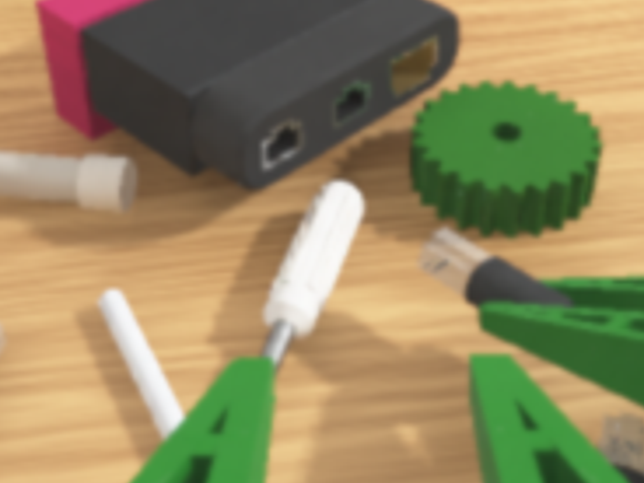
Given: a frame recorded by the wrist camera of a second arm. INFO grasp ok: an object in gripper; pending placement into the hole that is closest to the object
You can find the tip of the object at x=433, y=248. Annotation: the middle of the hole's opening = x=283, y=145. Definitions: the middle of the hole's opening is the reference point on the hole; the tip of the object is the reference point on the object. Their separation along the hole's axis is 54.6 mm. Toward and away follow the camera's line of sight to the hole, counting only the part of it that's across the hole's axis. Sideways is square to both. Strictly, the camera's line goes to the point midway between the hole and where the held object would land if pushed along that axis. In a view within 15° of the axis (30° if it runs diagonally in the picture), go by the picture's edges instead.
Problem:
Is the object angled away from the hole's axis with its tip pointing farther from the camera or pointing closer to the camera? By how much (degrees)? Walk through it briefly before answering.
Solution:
Tip at x=433, y=248
20 mm back along its center line: x=497, y=288
If it were straight, that would be at x=497, y=288
The difference has a component of 0.0 px closer to the camera
At about 1.68 px/mm, that's 0.0 / 1.68 = 0.0 mm
Its rear end leans asin(0.0 / 20) = 0° that way
Answer: 0°

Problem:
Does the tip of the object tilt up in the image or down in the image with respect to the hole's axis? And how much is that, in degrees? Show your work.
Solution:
Tip at x=433, y=248
20 mm back along its center line: x=497, y=288
If it were straight, that would be at x=497, y=288
The difference has a component of 0.0 px down in the image
At about 4.19 px/mm, that's 0.0 / 4.19 = 0.0 mm
Its rear end leans asin(0.0 / 20) = 0° that way
Answer: 0°

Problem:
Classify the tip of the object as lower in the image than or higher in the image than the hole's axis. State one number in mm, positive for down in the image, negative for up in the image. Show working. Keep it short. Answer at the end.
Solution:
Tip at x=433, y=248, hole at x=283, y=145
Gap along the axis ≈ 54.6 mm
Pushed straight in, it lands at x=284, y=155
Its miss has a component of 8.1 px down in the image
Scale that way ≈ 3.63 px/mm
Offset = 8.1 / 3.63 = 2.2 mm
Answer: 2.2
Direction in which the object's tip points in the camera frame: [-0.72, -0.42, 0.56]
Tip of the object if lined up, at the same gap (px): x=434, y=238
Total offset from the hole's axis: 3.6 mm
